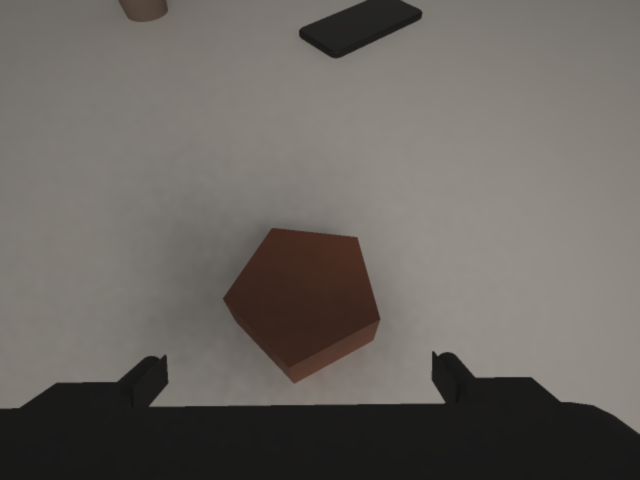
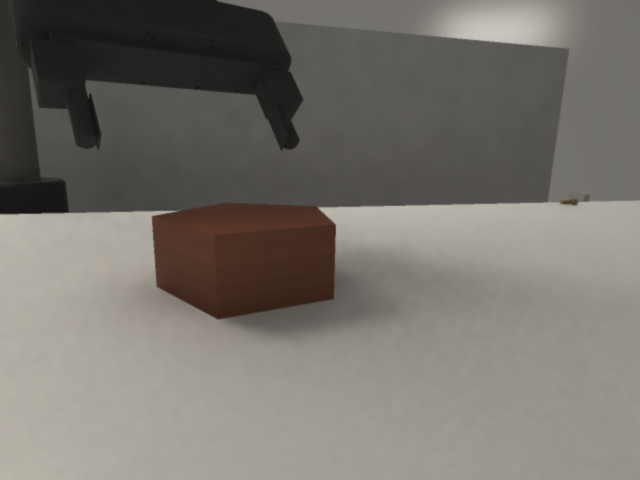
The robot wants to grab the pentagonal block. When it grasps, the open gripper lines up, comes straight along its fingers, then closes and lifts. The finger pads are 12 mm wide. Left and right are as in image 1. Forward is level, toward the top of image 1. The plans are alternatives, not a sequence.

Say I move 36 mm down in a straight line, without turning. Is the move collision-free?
Yes

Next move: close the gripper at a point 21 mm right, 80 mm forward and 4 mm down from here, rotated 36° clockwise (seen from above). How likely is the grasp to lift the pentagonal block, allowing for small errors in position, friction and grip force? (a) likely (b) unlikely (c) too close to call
b

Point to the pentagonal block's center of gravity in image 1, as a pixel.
[305, 298]

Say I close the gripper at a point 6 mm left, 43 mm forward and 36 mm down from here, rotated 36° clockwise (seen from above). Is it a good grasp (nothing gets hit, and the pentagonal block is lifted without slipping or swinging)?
Yes

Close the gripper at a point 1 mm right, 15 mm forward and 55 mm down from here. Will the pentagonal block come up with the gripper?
No

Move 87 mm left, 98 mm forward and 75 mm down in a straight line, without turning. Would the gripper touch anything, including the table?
Yes.

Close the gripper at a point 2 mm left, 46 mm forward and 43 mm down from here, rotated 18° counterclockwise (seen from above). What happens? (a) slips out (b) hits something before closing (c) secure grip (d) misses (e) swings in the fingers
c

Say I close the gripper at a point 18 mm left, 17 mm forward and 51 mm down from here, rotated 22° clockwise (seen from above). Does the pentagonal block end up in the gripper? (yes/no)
no

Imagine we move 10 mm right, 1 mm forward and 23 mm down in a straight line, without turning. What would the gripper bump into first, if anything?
Nothing

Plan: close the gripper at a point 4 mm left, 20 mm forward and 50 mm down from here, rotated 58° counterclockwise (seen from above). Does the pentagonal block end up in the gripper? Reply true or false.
false

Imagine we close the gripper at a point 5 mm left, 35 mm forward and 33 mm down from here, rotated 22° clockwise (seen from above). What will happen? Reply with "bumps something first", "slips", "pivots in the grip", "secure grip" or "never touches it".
slips

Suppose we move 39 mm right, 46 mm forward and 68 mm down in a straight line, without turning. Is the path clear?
No.

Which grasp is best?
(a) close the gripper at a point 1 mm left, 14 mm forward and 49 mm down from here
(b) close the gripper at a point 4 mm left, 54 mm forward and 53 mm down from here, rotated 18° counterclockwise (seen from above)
(b)

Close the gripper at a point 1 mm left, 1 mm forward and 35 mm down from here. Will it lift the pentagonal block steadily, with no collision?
No
